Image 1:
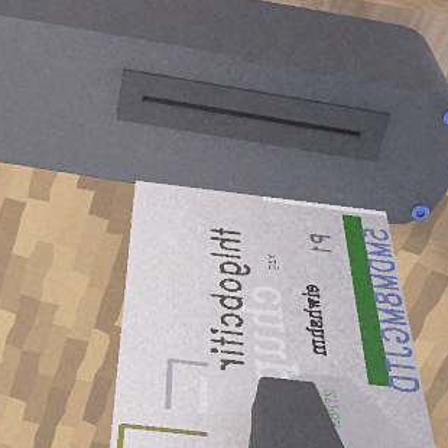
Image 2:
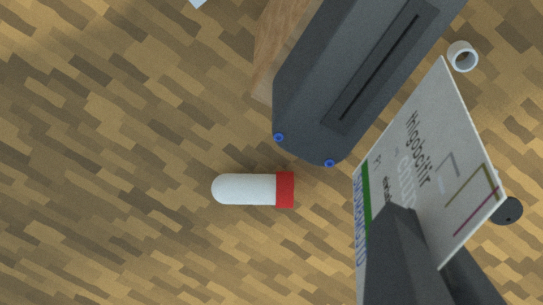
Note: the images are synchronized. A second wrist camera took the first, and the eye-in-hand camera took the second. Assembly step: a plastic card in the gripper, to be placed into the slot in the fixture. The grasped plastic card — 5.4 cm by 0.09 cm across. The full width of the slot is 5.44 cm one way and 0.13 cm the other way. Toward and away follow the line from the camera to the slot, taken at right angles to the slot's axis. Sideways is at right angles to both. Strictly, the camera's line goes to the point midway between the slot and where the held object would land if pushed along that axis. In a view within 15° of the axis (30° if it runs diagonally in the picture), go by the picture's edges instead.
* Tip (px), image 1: (261, 197)
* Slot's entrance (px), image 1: (253, 117)
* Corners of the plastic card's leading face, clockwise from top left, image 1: (142, 181), (379, 210), (378, 213), (141, 184)
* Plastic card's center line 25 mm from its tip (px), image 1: (266, 270)
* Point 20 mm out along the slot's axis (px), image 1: (257, 153)
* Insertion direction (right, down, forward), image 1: [0.00, -0.56, 0.83]
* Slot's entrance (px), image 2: (377, 70)
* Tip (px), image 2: (394, 118)
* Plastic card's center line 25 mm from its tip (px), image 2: (401, 152)
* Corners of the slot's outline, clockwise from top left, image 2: (415, 16), (417, 18), (342, 119), (340, 118)
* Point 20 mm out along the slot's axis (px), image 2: (384, 91)
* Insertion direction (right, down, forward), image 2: [0.00, -0.53, 0.85]
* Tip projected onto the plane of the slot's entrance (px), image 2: (377, 70)
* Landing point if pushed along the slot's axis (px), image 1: (252, 117)

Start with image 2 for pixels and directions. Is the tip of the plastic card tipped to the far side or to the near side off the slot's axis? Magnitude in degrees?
5 deg to the far side

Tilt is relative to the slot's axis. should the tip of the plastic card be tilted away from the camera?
no

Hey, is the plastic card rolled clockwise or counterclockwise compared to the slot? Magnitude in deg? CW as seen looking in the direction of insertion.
2 deg counterclockwise

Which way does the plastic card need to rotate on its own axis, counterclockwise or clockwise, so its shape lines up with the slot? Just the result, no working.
Clockwise

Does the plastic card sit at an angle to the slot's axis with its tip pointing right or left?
Right

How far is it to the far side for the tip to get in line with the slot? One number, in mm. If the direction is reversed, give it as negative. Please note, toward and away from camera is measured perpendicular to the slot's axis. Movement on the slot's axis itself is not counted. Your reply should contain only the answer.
+0.1

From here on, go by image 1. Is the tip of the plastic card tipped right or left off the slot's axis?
Right

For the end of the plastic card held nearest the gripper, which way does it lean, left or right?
left
